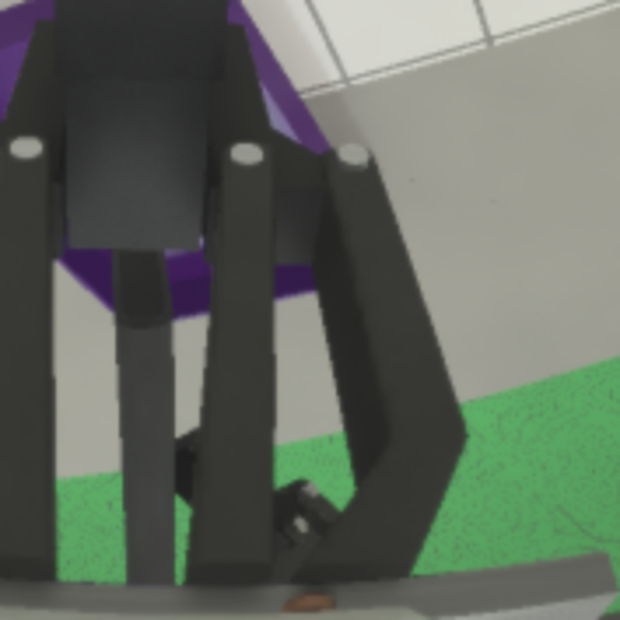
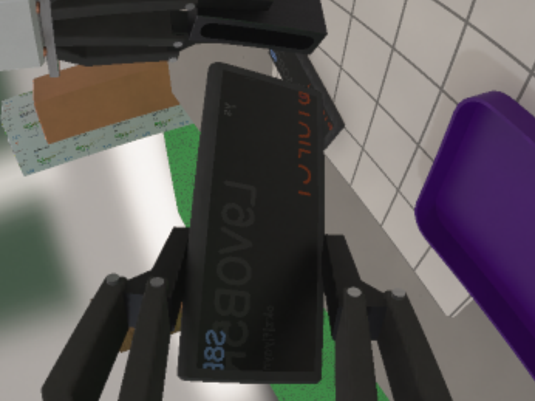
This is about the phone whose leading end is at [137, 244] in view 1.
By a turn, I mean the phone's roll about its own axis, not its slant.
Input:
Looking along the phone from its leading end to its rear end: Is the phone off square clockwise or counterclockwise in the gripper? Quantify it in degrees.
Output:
Counterclockwise, 22 degrees

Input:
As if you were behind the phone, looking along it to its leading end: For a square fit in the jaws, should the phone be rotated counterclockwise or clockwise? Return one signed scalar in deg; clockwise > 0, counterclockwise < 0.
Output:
-22
